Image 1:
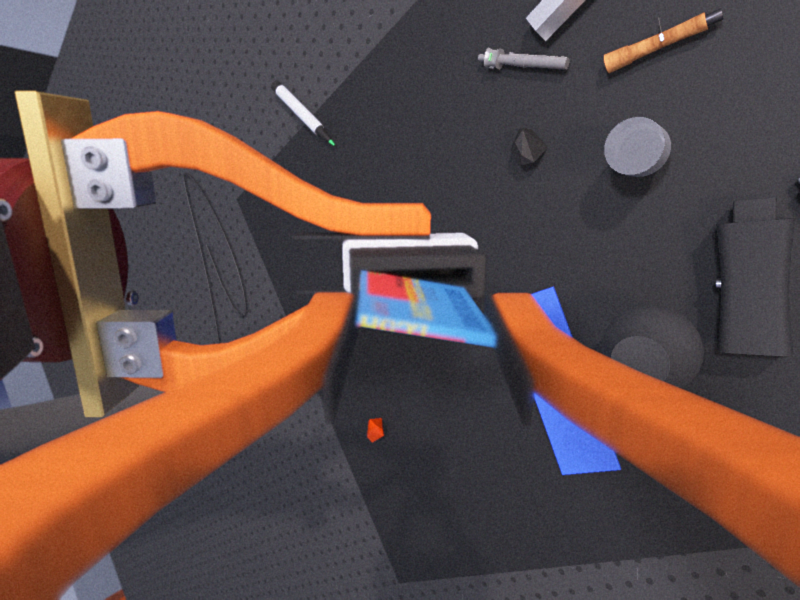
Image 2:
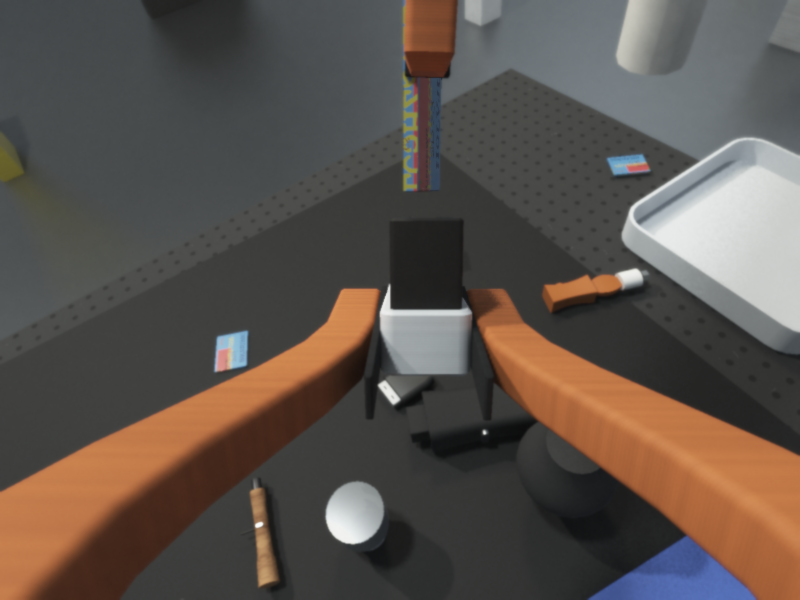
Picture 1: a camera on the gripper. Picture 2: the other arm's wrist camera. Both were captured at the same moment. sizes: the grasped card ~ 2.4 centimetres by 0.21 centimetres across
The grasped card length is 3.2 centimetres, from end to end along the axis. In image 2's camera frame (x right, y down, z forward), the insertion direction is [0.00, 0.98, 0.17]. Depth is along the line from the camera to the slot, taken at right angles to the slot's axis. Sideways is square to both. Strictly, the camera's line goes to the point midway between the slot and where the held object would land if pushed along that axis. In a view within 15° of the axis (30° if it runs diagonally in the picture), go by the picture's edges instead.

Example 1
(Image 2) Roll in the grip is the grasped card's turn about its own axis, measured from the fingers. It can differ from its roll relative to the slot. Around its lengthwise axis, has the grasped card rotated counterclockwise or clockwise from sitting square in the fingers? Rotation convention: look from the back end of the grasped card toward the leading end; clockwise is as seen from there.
clockwise
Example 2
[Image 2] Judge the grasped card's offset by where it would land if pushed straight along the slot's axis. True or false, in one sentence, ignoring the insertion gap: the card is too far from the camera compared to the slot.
False, it is not too far from the camera.
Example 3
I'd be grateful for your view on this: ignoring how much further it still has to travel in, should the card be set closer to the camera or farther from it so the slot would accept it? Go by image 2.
farther
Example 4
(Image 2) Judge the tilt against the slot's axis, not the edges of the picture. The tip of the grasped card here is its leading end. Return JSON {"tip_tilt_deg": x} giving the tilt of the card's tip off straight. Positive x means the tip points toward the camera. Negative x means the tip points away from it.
{"tip_tilt_deg": -3}
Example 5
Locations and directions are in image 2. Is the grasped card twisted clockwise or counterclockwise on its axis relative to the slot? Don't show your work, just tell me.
clockwise
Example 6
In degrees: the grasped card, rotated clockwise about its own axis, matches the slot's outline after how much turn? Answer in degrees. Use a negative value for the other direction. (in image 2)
-11
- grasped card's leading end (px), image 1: [412, 283]
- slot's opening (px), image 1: [419, 278]
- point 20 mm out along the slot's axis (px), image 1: [434, 303]
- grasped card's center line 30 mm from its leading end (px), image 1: [427, 327]
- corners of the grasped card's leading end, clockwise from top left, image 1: [361, 270], [463, 287], [461, 296], [360, 279]
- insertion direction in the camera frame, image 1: [-0.11, -0.28, 0.95]
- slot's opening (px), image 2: [424, 217]
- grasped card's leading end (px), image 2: [424, 191]
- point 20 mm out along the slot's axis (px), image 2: [424, 100]
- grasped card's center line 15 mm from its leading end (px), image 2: [424, 99]
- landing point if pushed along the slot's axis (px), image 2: [423, 217]
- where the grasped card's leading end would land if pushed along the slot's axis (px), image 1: [409, 278]
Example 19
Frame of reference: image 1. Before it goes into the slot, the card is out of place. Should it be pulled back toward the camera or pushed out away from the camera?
Pushed out
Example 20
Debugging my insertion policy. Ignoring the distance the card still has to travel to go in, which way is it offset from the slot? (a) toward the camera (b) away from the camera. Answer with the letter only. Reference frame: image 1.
a
